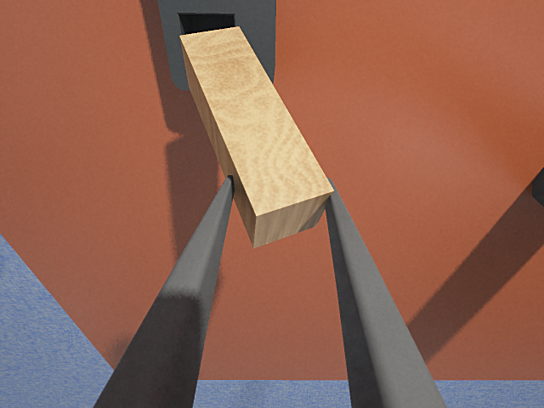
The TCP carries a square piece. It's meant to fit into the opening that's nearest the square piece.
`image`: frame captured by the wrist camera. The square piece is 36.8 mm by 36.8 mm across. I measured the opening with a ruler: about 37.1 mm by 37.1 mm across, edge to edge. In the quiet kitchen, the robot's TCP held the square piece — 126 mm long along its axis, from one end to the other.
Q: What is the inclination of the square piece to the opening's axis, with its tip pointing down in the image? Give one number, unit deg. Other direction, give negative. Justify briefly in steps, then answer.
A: Tip at (212, 58)
50 mm back along its center line: (238, 111)
If it were straight, that would be at (194, 80)
The difference has a component of 36.2 px down in the image
At about 1.83 px/mm, that's 36.2 / 1.83 = 19.8 mm
Its back end leans asin(19.8 / 50) = 23° that way, so its tip points up in the image
Final answer: -23
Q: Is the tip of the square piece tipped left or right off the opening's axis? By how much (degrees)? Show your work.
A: Tip at (212, 58)
50 mm back along its center line: (238, 111)
If it were straight, that would be at (194, 80)
The difference has a component of 36.7 px right
At about 1.8 px/mm, that's 36.7 / 1.8 = 20.4 mm
Its back end leans asin(20.4 / 50) = 24° that way, so its tip points left
Final answer: Left, 24°
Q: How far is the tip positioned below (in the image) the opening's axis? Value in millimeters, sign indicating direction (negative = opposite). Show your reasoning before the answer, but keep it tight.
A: Tip at (212, 58), opening at (208, 45)
Gap along the axis ≈ 21.5 mm
Pushed straight in, it lands at (218, 51)
Its miss has a component of 5.7 px down in the image
Scale that way ≈ 1.57 px/mm
Offset = 5.7 / 1.57 = 3.6 mm
Final answer: 3.6
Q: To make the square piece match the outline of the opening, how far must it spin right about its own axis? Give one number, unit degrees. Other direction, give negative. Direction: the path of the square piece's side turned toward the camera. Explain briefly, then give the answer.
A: Across its tip, its midline runs from (184, 63) to (239, 53)
Matched to the opening, that would run from (184, 63) to (239, 53)
So it's rolled about 0°
Final answer: 0
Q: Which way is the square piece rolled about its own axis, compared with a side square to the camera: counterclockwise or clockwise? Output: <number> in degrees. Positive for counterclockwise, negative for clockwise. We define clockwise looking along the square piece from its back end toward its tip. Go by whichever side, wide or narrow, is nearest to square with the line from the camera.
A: -18
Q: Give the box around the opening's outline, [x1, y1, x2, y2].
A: [178, 14, 236, 74]
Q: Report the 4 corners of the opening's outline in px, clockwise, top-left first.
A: (178, 14), (233, 15), (236, 74), (186, 73)
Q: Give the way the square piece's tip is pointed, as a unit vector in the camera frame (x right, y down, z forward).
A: [-0.38, -0.82, 0.43]
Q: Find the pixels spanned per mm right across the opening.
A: 1.4
